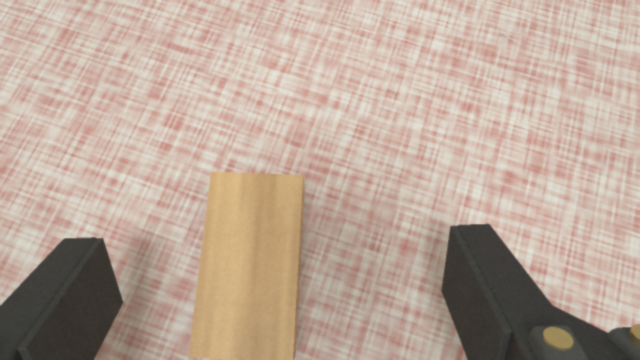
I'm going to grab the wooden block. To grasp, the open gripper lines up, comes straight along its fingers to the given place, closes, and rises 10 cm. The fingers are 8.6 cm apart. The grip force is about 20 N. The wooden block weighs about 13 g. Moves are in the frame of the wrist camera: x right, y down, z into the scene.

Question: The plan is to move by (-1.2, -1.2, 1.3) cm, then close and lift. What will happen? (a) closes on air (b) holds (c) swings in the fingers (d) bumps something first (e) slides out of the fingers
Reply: b
